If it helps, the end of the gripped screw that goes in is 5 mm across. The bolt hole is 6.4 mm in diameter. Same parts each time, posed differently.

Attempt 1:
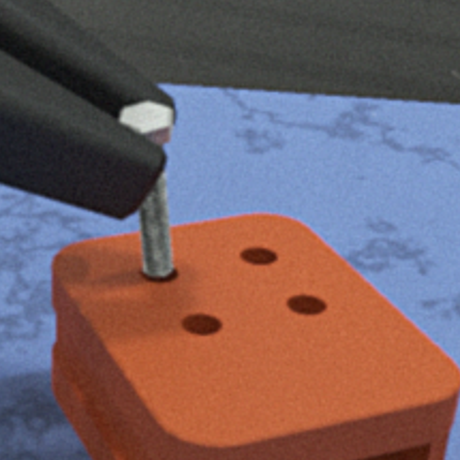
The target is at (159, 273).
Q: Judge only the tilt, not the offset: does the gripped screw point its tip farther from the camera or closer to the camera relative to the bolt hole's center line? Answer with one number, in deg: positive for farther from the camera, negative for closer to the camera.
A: 7
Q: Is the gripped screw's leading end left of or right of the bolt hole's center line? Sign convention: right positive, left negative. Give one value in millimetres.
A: -0.2
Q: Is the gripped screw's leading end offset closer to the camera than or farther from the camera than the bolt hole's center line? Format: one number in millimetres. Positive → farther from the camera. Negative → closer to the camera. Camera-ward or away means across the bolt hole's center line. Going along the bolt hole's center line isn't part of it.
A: 0.3
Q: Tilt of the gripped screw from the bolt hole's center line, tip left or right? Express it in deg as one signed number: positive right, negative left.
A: 6
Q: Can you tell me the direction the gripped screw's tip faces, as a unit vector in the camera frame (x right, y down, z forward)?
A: [0.11, 0.76, 0.64]

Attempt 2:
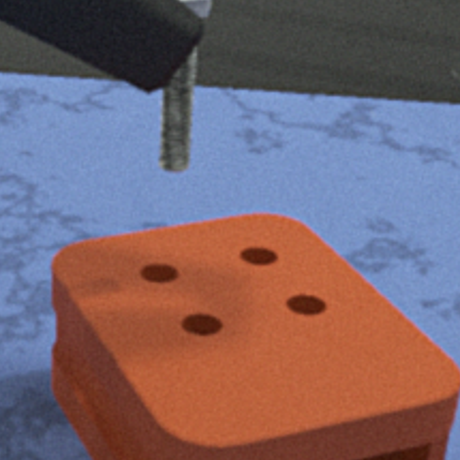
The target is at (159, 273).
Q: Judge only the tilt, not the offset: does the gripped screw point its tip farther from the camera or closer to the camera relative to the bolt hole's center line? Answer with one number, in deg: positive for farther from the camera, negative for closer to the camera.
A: 2
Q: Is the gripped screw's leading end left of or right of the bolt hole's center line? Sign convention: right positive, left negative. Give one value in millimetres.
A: 1.5
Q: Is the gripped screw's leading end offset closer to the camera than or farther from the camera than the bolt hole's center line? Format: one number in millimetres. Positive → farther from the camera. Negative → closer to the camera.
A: -0.2
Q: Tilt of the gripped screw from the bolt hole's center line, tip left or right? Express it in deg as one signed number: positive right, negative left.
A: 0
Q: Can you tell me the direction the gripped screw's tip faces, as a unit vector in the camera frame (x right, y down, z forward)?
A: [-0.01, 0.81, 0.58]

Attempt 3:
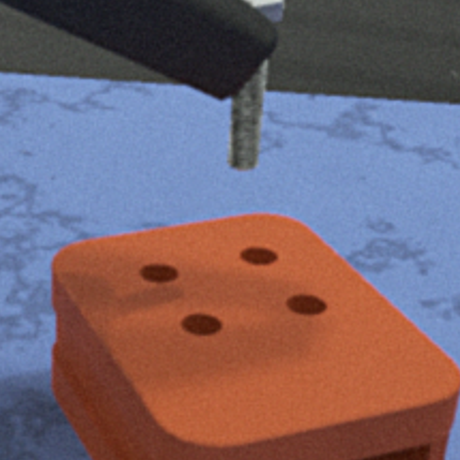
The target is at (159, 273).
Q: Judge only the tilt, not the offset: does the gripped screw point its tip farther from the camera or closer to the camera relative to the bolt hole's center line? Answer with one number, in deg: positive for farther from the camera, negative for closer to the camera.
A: 8
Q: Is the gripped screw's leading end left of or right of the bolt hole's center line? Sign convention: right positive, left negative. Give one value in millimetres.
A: 12.0
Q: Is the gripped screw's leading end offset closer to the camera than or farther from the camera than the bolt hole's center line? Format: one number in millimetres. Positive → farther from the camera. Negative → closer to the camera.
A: -0.6
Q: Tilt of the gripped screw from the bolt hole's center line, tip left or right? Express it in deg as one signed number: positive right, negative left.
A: 1
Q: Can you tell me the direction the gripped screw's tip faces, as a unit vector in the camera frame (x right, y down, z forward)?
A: [0.02, 0.75, 0.66]

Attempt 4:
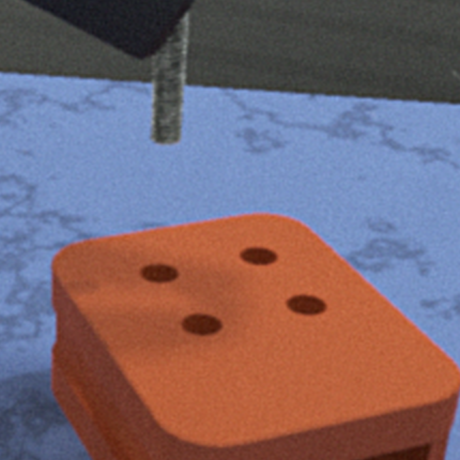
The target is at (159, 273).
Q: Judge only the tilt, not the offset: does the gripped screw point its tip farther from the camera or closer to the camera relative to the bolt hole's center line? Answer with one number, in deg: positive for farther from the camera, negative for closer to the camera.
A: 0
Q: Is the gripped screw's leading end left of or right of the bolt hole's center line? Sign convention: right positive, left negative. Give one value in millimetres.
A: 0.0
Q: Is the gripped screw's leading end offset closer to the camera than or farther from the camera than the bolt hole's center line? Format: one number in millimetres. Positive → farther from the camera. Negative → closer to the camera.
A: 0.0
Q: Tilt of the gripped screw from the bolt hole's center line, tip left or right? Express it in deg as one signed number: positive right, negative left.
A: 0
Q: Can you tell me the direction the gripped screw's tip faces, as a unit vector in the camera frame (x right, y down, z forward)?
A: [-0.01, 0.83, 0.55]

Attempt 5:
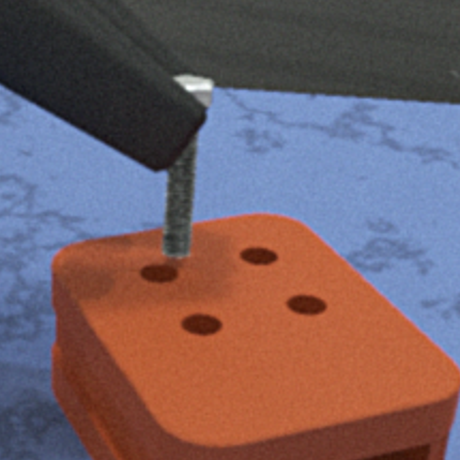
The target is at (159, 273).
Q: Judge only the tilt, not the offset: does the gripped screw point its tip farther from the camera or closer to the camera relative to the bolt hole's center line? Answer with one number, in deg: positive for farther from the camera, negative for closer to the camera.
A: -10
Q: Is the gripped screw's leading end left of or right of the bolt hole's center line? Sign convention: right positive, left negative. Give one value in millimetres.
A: 2.5
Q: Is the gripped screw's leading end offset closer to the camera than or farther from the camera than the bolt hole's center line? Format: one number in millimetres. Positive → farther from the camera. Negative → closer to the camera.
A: 3.7
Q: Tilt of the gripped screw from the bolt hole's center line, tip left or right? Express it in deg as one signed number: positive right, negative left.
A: -1
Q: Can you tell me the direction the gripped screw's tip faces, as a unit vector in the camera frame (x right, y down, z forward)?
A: [-0.04, 0.92, 0.40]

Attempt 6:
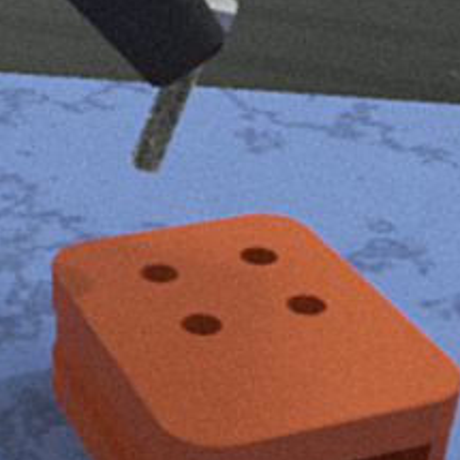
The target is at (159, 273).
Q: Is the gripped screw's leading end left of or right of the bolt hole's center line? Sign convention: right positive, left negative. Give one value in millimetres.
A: -3.2
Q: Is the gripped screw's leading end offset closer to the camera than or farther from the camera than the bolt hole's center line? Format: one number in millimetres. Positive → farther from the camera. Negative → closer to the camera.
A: -0.5
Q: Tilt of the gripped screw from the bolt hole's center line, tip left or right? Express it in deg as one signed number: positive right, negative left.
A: -18
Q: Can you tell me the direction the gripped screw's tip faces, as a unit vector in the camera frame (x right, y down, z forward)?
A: [-0.32, 0.78, 0.54]

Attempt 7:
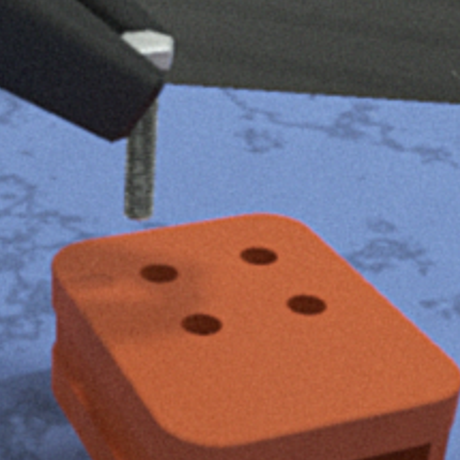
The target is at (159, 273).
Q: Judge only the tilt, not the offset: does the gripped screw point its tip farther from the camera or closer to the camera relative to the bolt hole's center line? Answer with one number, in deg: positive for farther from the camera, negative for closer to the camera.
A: -1
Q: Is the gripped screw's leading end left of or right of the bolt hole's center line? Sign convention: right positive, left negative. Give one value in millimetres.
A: -3.8
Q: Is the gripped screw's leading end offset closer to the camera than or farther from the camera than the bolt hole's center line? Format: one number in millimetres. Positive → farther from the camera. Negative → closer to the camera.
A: -0.7
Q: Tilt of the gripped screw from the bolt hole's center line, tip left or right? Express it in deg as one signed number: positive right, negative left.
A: 0
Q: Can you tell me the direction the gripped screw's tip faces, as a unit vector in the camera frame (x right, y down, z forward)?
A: [-0.01, 0.84, 0.54]

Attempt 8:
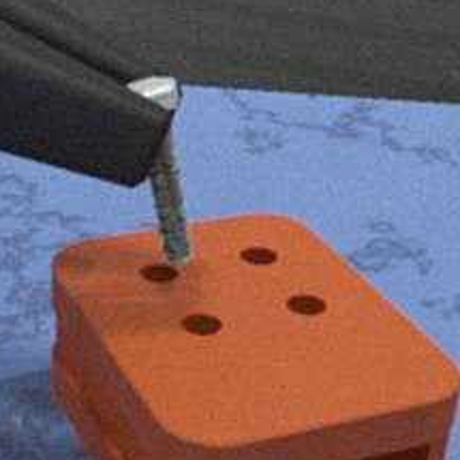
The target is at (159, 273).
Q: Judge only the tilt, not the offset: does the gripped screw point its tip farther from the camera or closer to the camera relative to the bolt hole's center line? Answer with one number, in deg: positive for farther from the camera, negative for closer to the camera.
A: -6
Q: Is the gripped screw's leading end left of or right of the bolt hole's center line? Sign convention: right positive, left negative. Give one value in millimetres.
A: 3.0
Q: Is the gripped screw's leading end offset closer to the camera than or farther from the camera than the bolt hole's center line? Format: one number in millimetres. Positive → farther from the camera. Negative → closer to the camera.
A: -3.2
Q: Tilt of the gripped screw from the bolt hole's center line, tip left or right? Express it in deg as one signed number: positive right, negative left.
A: 12
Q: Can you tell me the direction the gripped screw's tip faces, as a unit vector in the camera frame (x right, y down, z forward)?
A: [0.19, 0.88, 0.44]
